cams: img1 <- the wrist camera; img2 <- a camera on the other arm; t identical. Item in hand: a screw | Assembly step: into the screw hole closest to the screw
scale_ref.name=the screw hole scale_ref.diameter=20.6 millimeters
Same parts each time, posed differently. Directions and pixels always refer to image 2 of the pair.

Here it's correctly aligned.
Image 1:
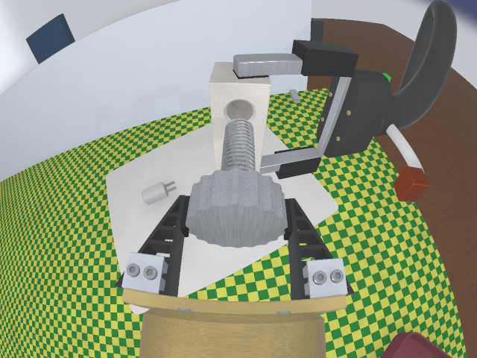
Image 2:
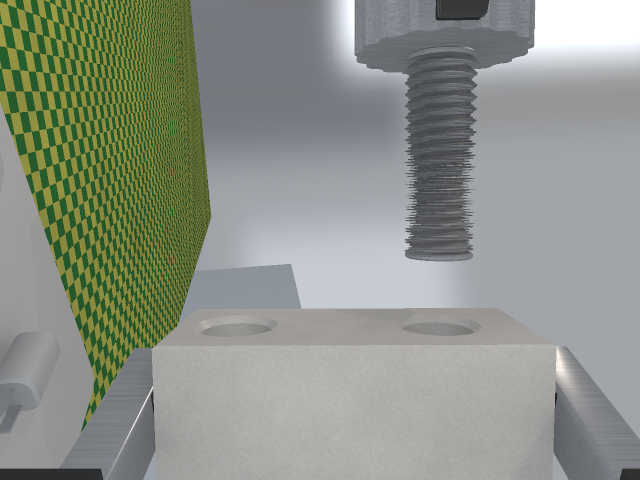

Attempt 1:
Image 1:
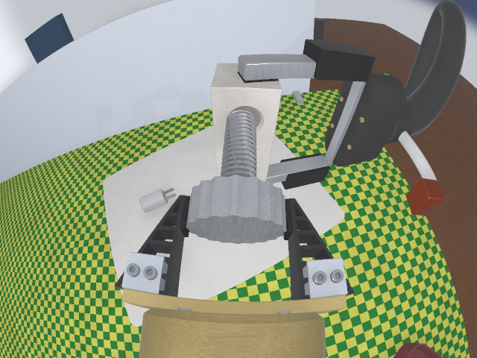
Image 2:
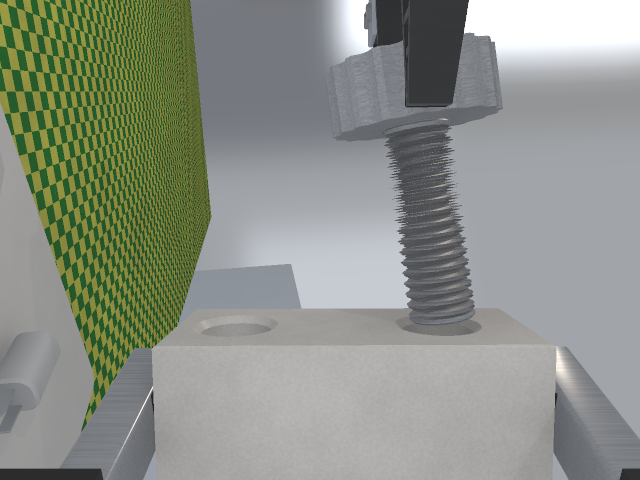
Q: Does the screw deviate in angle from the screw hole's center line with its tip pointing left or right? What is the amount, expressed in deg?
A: 8° right
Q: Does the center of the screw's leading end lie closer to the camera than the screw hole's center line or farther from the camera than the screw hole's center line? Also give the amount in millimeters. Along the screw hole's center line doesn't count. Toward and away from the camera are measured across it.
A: 3.4 mm farther

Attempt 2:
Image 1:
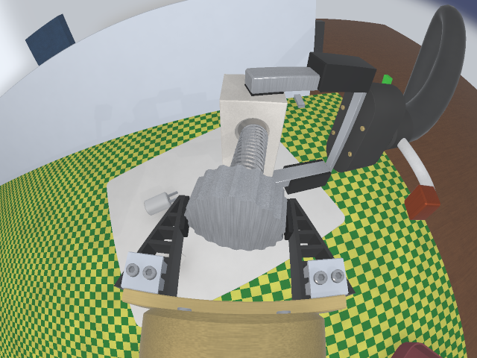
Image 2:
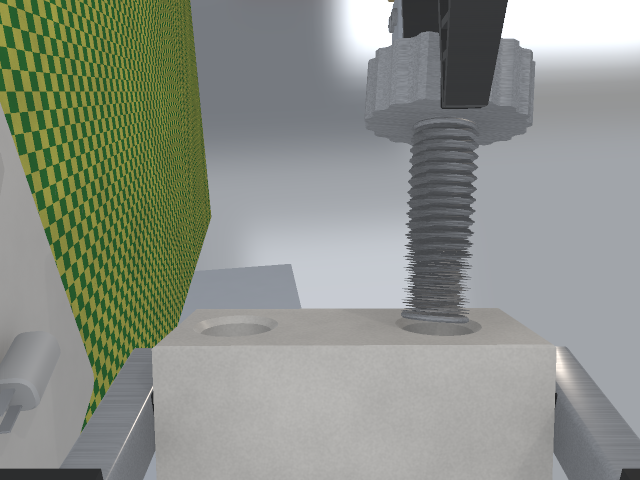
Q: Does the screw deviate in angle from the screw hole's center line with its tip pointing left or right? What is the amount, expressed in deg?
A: 2° left
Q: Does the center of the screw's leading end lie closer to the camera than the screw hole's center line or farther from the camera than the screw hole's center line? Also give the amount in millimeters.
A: 1.9 mm closer
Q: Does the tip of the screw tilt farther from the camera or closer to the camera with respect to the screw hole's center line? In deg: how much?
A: 10° closer

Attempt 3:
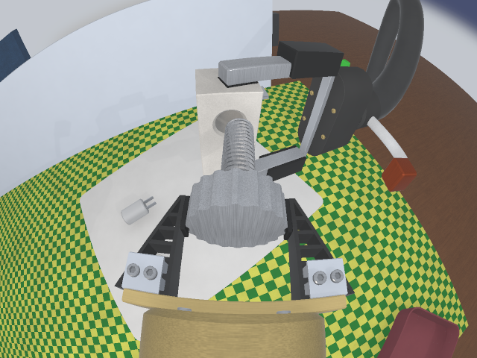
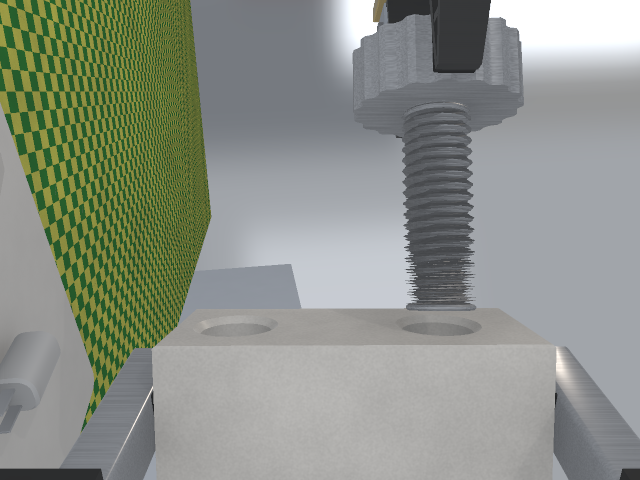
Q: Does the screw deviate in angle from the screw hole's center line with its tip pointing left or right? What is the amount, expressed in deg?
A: 2° right
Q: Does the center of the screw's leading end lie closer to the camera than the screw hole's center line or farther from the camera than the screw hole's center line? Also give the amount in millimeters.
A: 5.7 mm closer
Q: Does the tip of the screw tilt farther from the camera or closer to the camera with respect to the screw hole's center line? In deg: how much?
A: 11° closer
